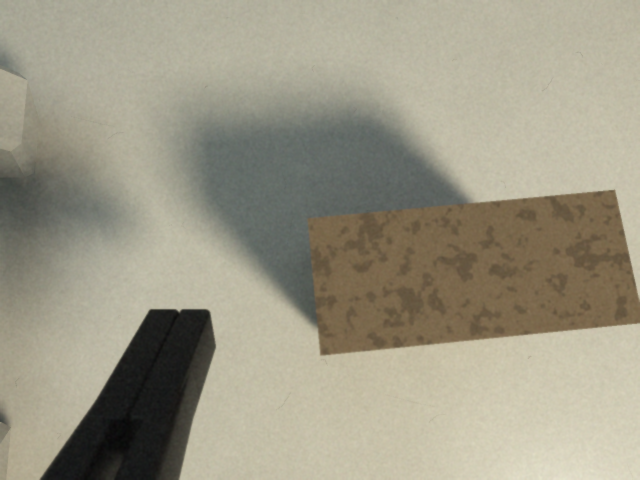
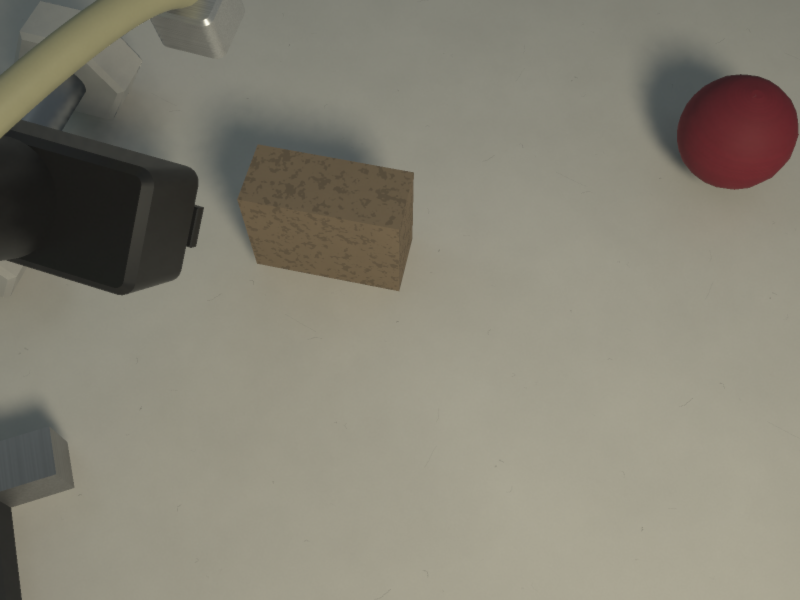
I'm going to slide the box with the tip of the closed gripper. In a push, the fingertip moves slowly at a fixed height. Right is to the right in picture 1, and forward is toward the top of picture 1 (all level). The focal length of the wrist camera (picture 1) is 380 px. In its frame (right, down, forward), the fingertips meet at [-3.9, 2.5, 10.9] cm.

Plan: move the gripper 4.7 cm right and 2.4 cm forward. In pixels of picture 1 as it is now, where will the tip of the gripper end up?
[346, 247]

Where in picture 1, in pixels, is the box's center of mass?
[434, 276]

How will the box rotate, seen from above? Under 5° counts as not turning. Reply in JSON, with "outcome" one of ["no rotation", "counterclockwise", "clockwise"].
{"outcome": "clockwise"}
